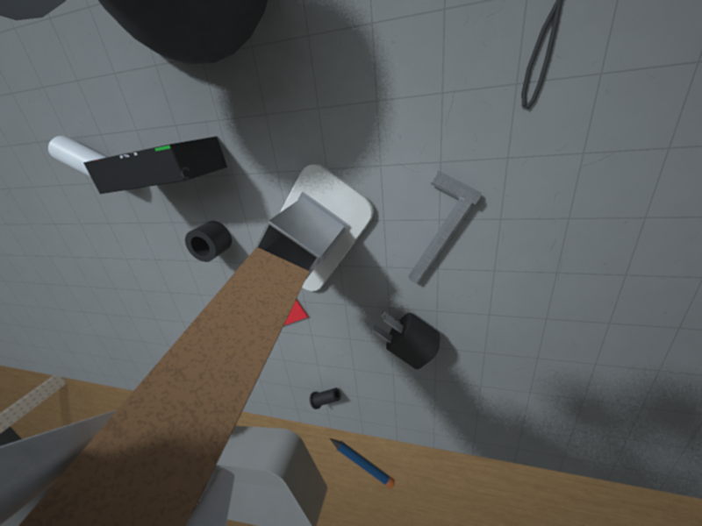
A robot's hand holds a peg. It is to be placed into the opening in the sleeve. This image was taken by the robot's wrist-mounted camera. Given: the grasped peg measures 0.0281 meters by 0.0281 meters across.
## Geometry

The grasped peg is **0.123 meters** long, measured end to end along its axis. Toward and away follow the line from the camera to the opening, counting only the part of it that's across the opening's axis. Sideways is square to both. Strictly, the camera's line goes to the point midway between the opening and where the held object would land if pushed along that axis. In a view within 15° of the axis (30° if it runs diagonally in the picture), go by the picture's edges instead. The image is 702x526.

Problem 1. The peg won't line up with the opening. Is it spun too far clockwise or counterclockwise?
It's spun 7° too far counterclockwise.
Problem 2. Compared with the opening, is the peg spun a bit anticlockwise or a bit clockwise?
anticlockwise
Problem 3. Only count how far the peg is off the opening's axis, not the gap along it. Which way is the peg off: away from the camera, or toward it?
away
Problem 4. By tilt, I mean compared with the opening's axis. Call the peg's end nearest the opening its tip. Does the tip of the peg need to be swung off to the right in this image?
Yes.
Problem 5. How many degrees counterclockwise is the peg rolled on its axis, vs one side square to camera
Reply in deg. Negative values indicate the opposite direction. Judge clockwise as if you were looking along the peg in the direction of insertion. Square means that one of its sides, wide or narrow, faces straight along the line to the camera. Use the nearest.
8
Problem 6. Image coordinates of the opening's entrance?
[281, 260]
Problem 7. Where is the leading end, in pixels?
[275, 279]
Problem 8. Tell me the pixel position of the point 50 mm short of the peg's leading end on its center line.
[227, 354]
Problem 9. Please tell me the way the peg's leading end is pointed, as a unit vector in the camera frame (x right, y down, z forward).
[0.15, -0.52, 0.84]
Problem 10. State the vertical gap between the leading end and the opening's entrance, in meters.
0.0121 m
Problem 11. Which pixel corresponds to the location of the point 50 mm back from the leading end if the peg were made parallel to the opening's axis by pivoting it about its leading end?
[212, 346]
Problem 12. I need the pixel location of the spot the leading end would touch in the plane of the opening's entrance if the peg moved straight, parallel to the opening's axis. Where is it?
[285, 268]
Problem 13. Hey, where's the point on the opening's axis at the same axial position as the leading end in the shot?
[270, 271]
